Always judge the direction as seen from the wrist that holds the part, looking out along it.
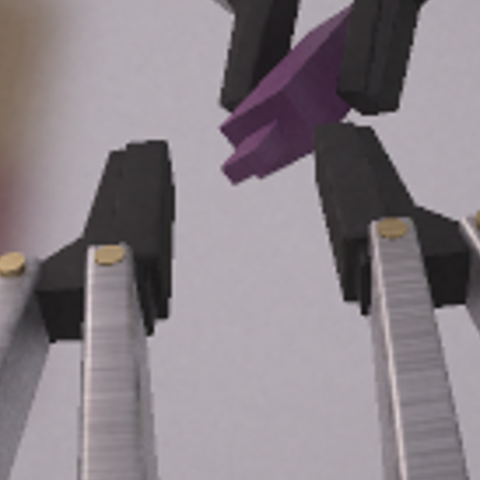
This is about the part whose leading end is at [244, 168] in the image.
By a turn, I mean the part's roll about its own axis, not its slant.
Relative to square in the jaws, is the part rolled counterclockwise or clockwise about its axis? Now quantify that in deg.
Clockwise, 21°
